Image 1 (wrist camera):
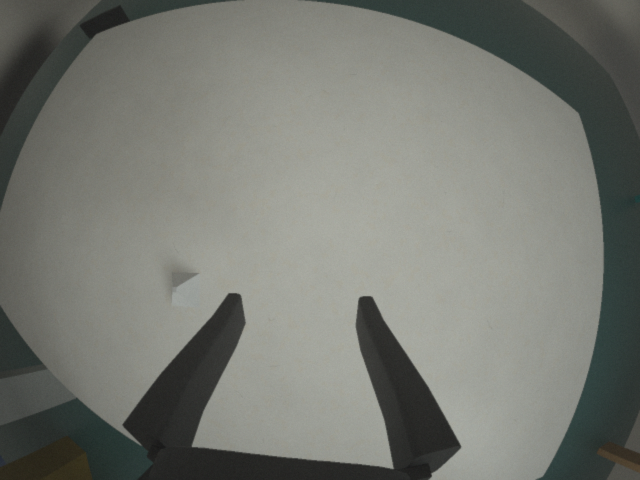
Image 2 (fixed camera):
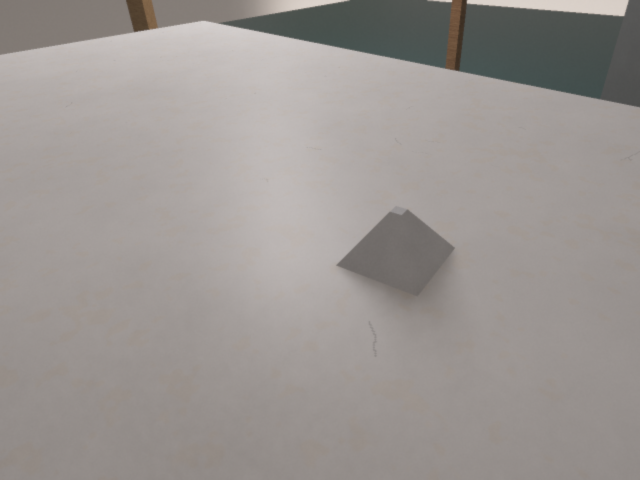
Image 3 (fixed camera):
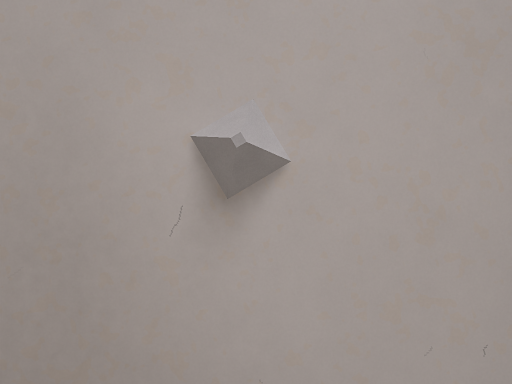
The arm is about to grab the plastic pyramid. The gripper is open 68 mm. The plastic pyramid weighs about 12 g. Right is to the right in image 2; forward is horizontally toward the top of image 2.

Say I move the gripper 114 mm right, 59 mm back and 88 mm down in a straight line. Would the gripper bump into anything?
No
